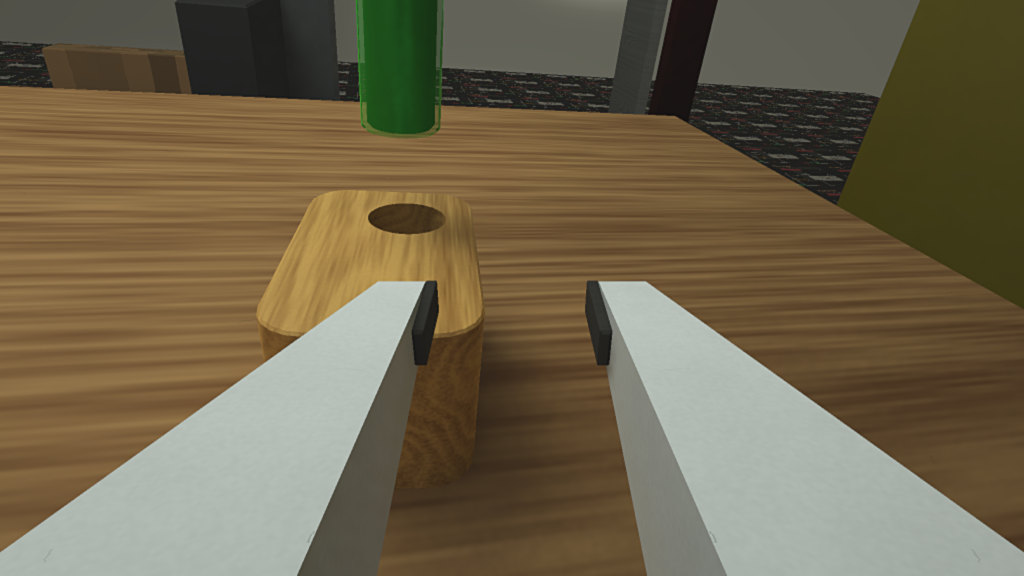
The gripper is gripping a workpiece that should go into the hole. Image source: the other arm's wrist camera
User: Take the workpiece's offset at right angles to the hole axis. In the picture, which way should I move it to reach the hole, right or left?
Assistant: right

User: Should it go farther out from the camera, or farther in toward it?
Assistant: Farther in toward the camera, 2.6 mm.

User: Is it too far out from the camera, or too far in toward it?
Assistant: Too far out from the camera, 2.6 mm.

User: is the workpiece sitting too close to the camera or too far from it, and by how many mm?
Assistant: too far from the camera, 2.6 mm
